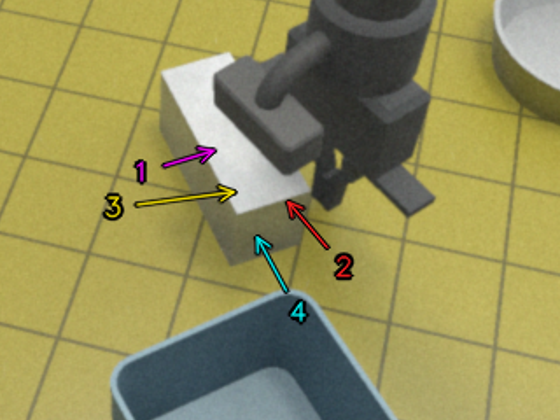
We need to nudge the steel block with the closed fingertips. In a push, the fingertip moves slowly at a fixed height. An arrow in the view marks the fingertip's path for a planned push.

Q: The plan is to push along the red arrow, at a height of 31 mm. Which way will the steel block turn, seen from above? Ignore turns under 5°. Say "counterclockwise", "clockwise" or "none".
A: none
